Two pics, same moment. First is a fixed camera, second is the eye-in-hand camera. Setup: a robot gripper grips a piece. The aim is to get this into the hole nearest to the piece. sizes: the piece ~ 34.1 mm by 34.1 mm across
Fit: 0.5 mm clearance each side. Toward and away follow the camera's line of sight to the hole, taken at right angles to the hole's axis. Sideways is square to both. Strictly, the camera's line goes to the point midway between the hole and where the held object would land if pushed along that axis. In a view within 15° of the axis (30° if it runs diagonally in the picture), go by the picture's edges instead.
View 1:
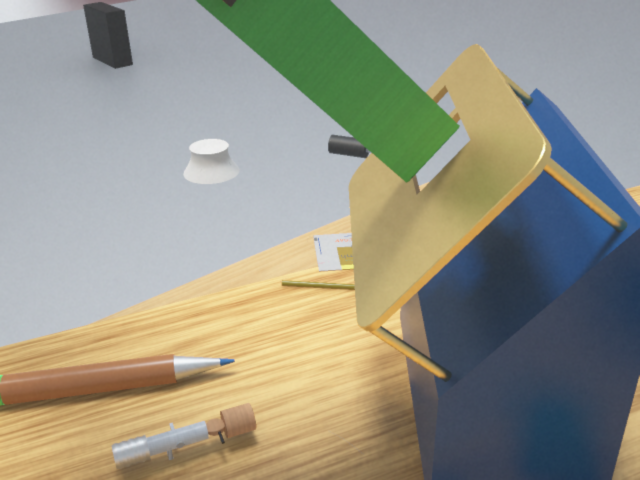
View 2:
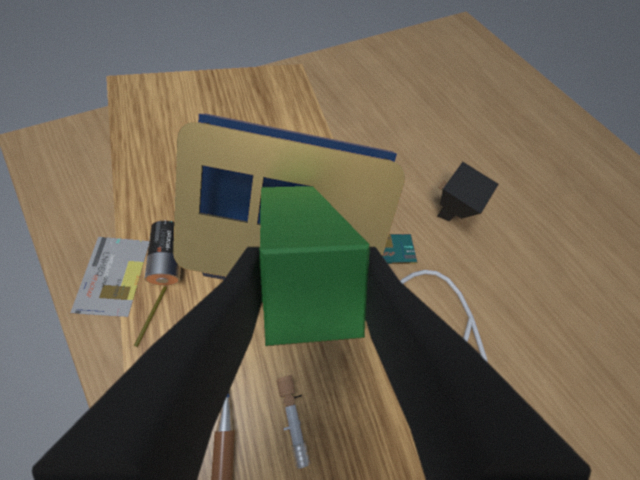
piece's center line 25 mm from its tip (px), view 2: (291, 220)
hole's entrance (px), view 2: (284, 206)
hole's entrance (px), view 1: (437, 152)
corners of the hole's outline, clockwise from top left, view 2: (263, 176), (313, 186), (304, 233), (256, 224)
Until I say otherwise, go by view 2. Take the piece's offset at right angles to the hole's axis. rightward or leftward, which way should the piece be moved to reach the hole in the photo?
leftward
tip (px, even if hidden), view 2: (288, 212)
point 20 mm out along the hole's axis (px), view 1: (406, 127)
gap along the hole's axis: 10.3 mm
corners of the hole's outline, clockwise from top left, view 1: (457, 112), (470, 139), (416, 195), (408, 163)
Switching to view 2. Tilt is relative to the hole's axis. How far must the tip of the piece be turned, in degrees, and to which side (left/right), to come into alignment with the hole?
7 degrees, right
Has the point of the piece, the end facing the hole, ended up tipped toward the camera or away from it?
Away from it
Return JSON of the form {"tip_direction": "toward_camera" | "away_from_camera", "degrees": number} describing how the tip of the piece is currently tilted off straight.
{"tip_direction": "away_from_camera", "degrees": 6}
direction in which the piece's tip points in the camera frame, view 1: [0.71, 0.53, 0.45]
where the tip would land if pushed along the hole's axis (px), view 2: (289, 207)
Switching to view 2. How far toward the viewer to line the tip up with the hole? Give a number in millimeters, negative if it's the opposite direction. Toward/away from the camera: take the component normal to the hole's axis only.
0.3
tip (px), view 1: (421, 143)
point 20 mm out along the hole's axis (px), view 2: (282, 214)
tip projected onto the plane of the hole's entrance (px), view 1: (437, 156)
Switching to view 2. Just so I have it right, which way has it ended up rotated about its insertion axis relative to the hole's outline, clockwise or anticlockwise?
Anticlockwise
